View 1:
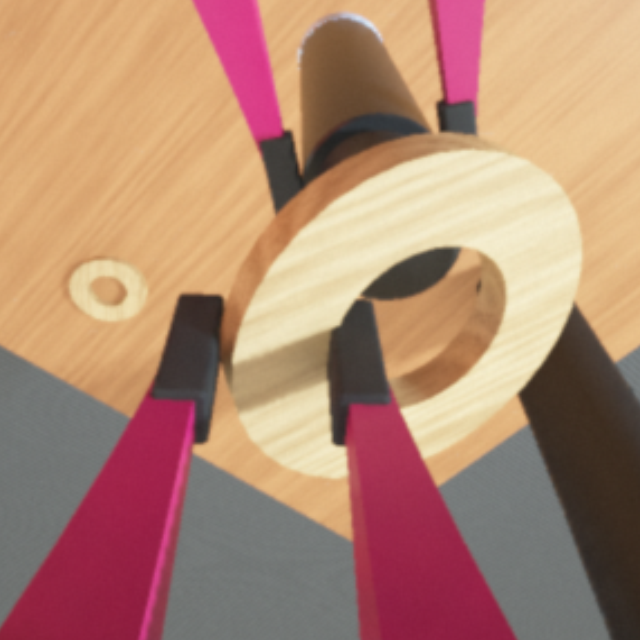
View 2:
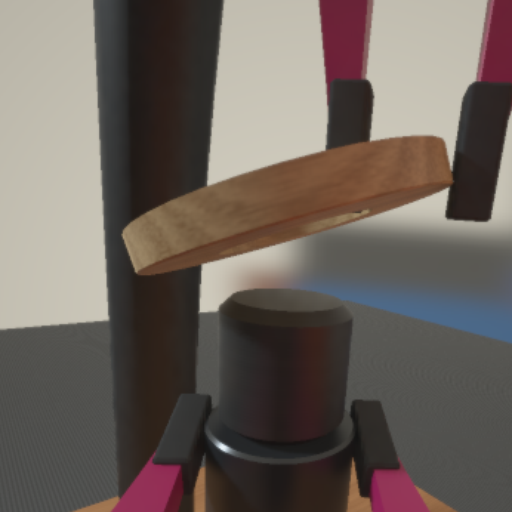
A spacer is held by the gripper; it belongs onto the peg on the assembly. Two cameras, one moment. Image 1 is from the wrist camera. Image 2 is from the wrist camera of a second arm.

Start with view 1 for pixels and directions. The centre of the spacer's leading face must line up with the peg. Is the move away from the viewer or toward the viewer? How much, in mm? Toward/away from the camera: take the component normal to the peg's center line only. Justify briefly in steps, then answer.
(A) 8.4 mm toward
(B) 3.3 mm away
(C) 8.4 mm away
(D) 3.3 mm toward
View 1: leading end at [401, 306], peg at [393, 247]
View 2: leading end at [295, 232], peg at [287, 298]
Let g be the gap along the axis, d the offset away from view 1's camera, and s the offset to the right in view 1
s ≈ -1.2 mm
In view 1 it looks 8.7 mm out along the axis: 0.53 g + 0.85 d + 0.01 s = 8.7
In view 2 it looks 11.6 mm out along the axis: 0.98 g + 0.2 d - 0.02 s = 11.6
Solving: g = 11.1 mm, d = 3.3 mm
Final answer: D
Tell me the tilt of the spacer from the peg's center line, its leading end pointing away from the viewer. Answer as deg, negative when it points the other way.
-8
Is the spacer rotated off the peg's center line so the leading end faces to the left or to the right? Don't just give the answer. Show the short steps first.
Leading end at [401, 306]
10 mm back along its center line: [437, 350]
If it were straight, that would be at [412, 351]
The difference has a component of 24.4 px to the right
At about 7.54 px/mm, that's 24.4 / 7.54 = 3.2 mm
Its rear end leans asin(3.2 / 10) = 19° that way, so its leading end points to the left
Final answer: Left
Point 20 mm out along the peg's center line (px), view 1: [414, 325]
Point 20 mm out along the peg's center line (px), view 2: [293, 177]
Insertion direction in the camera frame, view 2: [-0.07, 0.96, 0.28]
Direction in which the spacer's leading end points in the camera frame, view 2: [0.27, 0.94, 0.20]
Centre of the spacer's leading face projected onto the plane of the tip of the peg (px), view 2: [292, 295]
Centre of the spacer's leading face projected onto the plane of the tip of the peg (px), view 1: [390, 265]
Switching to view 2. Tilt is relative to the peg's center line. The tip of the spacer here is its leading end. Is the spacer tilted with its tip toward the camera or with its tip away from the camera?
It's tilted 6° with its tip toward the camera.
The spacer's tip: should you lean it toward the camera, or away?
away
